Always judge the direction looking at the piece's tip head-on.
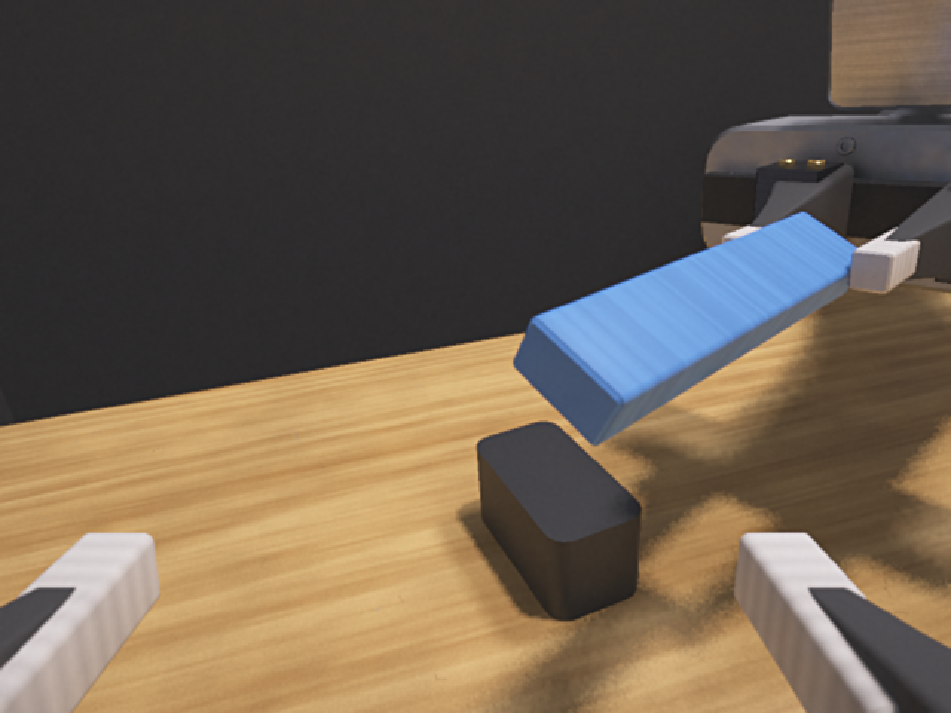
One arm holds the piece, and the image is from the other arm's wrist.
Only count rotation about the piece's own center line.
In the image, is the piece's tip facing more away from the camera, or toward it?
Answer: toward
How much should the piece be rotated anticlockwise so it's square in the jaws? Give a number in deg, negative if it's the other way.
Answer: 29.3
